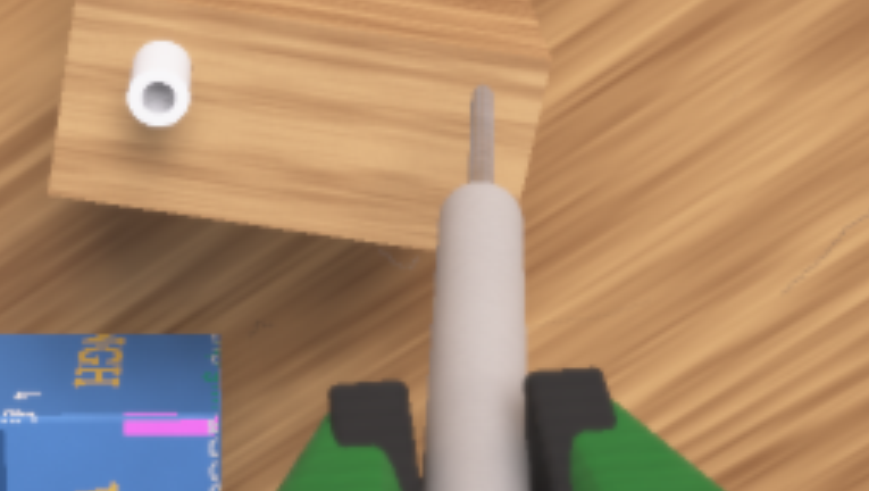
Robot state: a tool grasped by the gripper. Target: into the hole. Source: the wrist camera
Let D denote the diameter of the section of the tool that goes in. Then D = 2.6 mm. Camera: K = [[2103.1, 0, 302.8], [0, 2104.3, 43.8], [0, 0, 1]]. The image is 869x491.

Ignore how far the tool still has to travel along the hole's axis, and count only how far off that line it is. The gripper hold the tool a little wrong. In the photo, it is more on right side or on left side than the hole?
Right side
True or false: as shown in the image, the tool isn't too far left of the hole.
True
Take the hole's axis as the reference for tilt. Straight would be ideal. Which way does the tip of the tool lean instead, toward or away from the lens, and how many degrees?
Away from the lens, 3°
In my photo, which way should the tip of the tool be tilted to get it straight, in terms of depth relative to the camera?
Toward the camera
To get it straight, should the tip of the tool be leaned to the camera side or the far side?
Lean it 3° to the camera side.
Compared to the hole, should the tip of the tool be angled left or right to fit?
Left.
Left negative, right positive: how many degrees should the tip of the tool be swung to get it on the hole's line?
-6°
